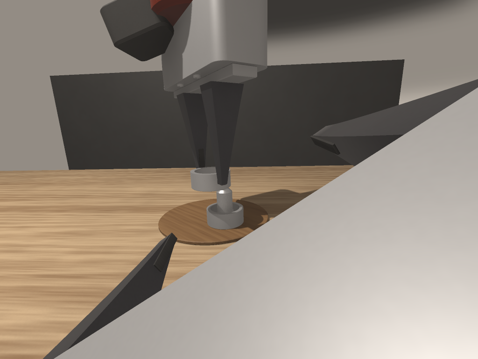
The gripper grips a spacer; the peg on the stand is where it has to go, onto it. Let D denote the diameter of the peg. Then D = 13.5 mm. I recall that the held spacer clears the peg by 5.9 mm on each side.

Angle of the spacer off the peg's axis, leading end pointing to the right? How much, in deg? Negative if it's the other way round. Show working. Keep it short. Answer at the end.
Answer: Leading end at (211, 186)
10 mm back along its center line: (210, 174)
If it were straight, that would be at (210, 174)
The difference has a component of 0.0 px to the left
At about 1.25 px/mm, that's 0.0 / 1.25 = 0.0 mm
Its top leans asin(0.0 / 10) = 0° that way
=> 0
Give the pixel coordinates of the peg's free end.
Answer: (224, 189)
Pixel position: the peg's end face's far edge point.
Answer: (223, 187)
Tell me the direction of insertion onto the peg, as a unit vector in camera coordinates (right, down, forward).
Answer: [0.03, 0.97, 0.23]
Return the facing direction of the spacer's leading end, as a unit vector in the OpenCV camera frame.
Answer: [0.03, 0.97, 0.24]
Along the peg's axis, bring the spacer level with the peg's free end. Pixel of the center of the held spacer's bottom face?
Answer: (211, 191)
